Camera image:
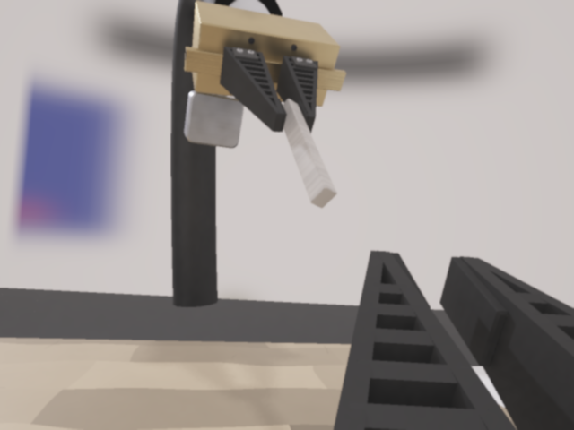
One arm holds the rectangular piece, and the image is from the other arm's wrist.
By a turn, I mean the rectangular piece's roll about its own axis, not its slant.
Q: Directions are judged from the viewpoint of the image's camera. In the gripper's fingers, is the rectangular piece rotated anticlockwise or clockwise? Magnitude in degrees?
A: Clockwise, 26°
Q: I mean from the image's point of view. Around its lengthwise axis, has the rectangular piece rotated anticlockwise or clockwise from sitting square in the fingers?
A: Clockwise
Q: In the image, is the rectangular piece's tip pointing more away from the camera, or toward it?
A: Toward
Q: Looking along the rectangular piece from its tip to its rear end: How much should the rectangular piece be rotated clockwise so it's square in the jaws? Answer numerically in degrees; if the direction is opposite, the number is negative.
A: -26
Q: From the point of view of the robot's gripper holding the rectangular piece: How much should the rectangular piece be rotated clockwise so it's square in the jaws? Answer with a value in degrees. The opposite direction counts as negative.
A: +26
